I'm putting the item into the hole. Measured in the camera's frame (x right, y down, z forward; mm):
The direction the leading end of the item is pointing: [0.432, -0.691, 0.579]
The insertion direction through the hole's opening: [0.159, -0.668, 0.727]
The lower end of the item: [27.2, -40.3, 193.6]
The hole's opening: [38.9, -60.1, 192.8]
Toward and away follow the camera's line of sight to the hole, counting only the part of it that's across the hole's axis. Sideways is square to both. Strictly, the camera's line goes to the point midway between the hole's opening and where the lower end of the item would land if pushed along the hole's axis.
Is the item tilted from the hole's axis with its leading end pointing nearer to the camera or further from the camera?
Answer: Nearer
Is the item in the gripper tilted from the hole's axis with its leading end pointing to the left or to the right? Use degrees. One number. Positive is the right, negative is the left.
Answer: 17
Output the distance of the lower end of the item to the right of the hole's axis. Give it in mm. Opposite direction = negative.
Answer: -10.3
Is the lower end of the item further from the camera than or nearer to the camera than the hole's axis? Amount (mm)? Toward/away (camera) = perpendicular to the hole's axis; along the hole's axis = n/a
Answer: 14.7 mm further
